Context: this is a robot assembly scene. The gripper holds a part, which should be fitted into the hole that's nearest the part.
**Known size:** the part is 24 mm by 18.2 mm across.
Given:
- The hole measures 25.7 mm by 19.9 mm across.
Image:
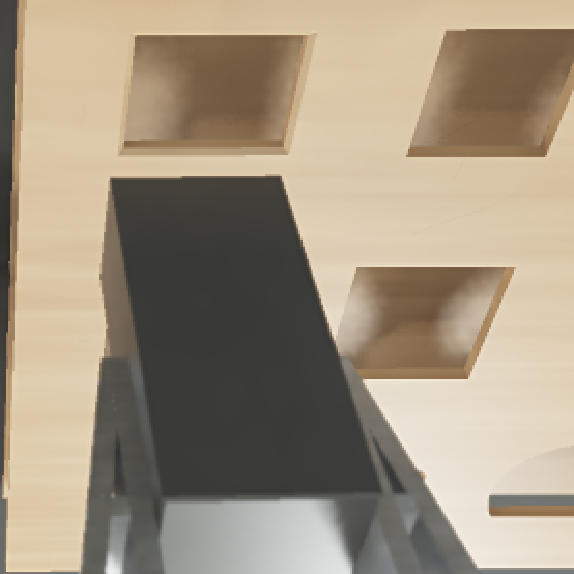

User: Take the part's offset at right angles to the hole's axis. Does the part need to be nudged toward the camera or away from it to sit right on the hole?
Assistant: Toward it

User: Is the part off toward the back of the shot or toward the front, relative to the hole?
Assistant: Toward the back

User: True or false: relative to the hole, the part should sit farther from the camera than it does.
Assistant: False

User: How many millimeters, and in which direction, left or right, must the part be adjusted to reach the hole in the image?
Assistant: 7.9 mm, right
